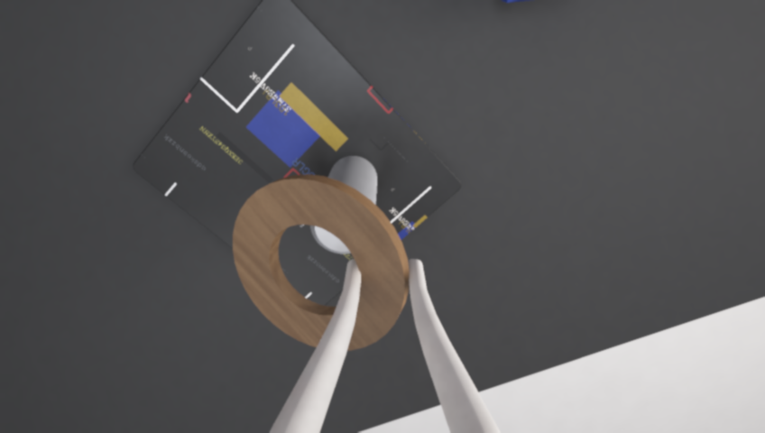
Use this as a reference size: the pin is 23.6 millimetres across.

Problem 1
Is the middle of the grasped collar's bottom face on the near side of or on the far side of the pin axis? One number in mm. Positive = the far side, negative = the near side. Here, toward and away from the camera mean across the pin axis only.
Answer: 10.2

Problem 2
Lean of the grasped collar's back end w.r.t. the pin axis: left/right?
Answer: Left

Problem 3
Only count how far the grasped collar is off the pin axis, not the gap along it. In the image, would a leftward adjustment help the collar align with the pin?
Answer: No
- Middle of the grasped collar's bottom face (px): (320, 264)
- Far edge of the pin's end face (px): (335, 250)
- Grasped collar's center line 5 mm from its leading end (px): (313, 270)
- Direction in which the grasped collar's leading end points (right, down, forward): [0.33, -0.37, 0.87]
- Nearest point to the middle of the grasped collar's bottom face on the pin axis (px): (338, 241)
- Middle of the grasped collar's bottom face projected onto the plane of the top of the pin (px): (325, 249)
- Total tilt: 19°
